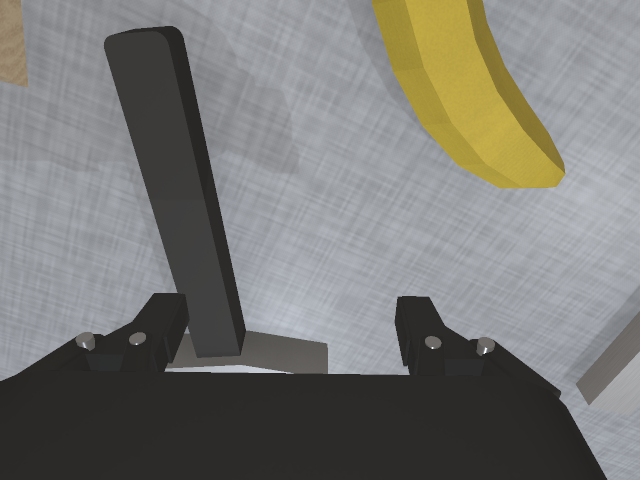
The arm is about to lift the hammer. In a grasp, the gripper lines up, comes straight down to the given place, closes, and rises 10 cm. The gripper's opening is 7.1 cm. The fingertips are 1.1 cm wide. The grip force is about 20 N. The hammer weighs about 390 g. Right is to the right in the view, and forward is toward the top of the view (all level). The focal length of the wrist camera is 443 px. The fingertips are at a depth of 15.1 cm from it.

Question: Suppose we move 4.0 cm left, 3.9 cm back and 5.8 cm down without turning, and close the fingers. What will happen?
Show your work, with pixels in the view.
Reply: Open fingertips: (151, 292) and (293, 294)
Their height above the table: 0.4 cm
Way in: clear.
The fingers overlap it by 1.5 cm from their tips.
Width at the pads: 2.1 cm
Once gripped, the pads press on it head-on.
Weight: about 390 g
Center of mass: (217, 353), 3.3 cm horizontally from the middle of where it's gripped
The pads can hold that.
Answer: It's held firmly, and lifts cleanly.

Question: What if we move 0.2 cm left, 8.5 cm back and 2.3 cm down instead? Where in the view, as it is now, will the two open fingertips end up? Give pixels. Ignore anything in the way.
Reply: (222, 413) and (369, 415)

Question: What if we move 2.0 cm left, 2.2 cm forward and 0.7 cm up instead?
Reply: (102, 263) and (337, 266)

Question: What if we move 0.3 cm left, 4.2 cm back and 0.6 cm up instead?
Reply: (192, 404) and (380, 406)

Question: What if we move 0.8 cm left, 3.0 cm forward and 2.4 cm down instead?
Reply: (170, 195) and (371, 198)

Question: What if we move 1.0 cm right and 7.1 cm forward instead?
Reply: (183, 91) and (458, 94)

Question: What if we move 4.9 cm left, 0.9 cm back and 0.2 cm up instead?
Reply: (49, 328) and (253, 331)

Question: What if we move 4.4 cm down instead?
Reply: (215, 240) and (381, 242)
